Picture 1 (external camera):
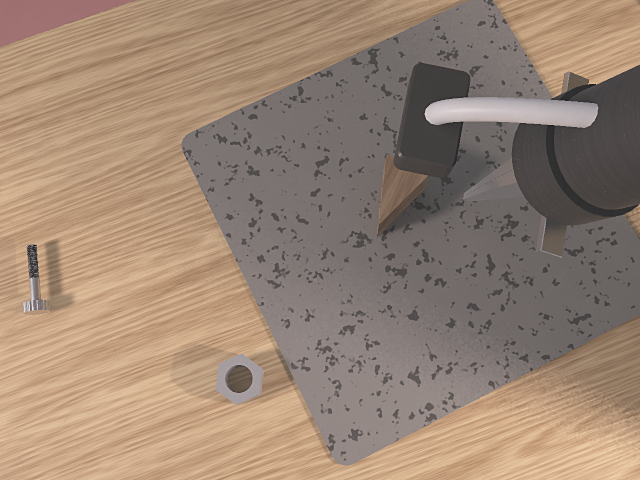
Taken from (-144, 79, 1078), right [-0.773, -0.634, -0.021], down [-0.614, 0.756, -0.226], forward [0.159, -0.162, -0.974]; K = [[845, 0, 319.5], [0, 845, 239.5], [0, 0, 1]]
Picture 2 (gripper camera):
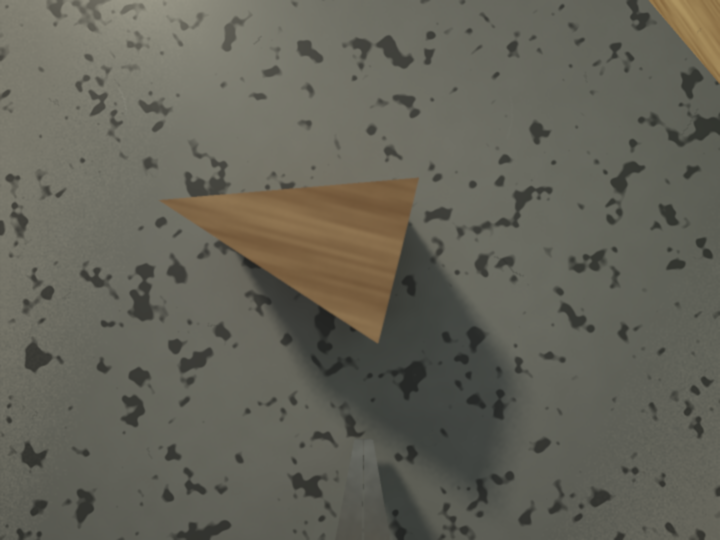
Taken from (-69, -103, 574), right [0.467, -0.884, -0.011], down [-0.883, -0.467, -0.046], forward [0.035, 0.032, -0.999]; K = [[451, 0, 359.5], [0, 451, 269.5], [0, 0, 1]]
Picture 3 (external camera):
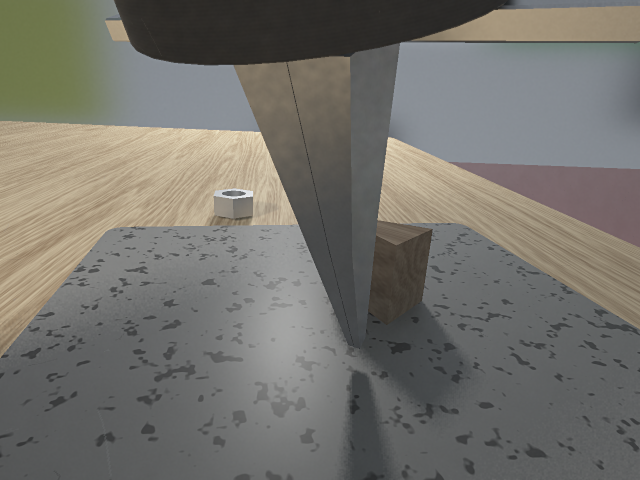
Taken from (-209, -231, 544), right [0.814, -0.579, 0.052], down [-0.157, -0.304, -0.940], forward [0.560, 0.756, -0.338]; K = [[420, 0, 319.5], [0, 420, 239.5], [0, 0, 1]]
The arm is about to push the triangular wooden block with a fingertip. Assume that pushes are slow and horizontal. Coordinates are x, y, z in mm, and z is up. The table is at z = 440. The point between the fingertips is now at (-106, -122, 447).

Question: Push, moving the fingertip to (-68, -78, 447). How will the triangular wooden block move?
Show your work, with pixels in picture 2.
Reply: The push goes from (363, 444) to (288, 248).
In picture 2, it goes mostly up.
The center of mass is at (326, 248). Projected to the push's height, it's at (330, 253).
The push's line passes left of the center of mass.
Pushing up, left of the center of mass, turns it clockwise.
Answer: It slides, and turns clockwise by about 20° (seen from above).

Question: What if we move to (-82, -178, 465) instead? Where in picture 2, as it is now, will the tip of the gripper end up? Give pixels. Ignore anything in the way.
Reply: (619, 488)
